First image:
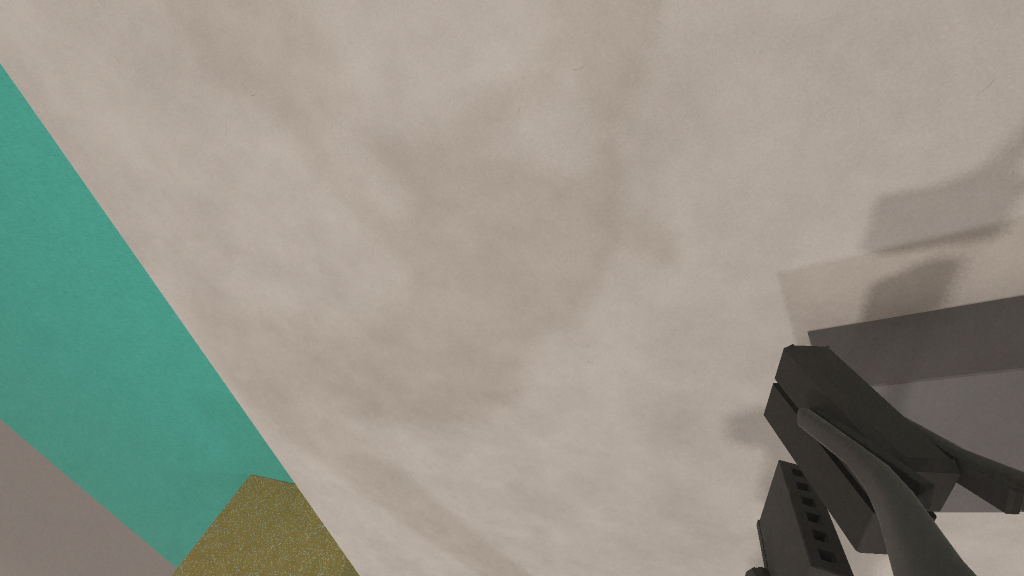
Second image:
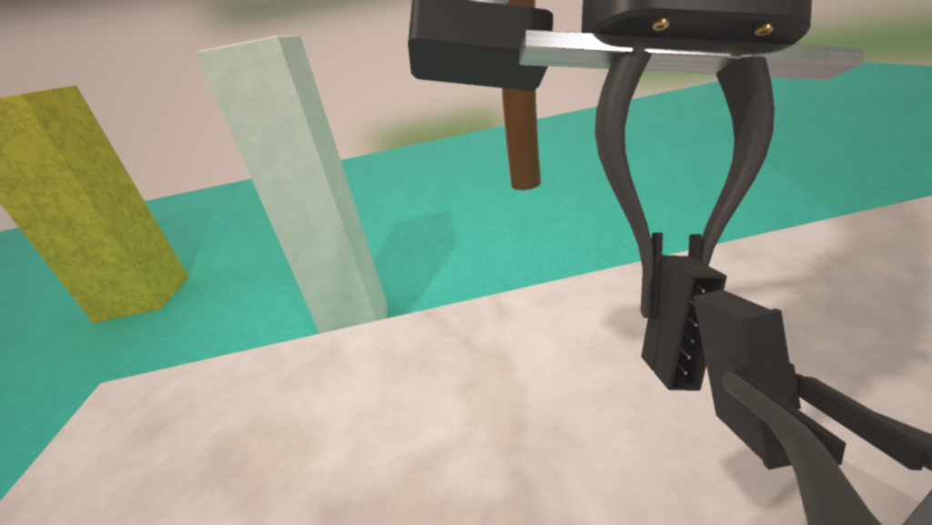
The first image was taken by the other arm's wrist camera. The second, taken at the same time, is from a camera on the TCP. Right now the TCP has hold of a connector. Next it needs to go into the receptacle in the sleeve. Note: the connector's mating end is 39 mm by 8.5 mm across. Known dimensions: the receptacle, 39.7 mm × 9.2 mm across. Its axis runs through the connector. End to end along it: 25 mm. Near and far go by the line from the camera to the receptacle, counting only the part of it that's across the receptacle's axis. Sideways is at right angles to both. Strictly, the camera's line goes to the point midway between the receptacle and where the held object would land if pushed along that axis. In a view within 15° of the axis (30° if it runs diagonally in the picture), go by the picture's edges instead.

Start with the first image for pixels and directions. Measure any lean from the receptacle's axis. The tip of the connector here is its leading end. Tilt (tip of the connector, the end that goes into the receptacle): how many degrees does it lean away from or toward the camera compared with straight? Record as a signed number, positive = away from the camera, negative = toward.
8°

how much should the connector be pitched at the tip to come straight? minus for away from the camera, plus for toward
+8°
